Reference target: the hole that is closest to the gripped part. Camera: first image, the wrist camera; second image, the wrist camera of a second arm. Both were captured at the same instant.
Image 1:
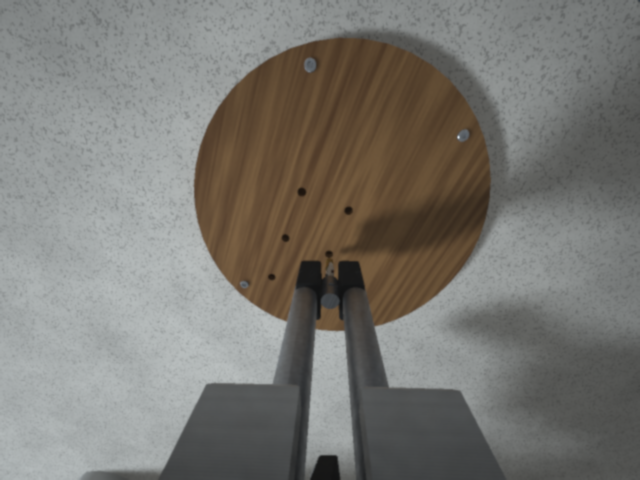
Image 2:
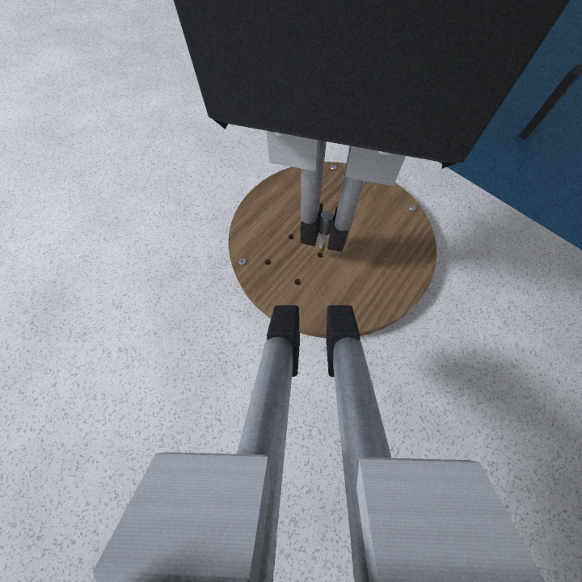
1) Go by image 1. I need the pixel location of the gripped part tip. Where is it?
(329, 261)
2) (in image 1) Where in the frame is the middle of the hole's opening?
(329, 254)
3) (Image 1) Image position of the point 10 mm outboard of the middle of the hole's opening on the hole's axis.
(329, 262)
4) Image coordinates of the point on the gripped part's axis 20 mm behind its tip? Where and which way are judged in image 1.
(329, 281)
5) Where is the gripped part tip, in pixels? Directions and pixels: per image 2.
(321, 250)
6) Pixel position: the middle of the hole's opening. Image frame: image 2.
(320, 254)
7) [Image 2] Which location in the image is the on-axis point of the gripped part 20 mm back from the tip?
(324, 232)
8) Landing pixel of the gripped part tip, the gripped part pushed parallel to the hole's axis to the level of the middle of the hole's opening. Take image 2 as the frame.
(320, 256)
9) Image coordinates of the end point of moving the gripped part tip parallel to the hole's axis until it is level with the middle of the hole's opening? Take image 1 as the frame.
(329, 255)
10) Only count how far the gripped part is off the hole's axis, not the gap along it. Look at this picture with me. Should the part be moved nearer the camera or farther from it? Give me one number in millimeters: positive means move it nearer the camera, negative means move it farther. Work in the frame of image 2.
-1 mm
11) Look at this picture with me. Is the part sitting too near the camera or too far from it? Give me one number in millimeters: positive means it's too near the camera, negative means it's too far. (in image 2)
+1 mm
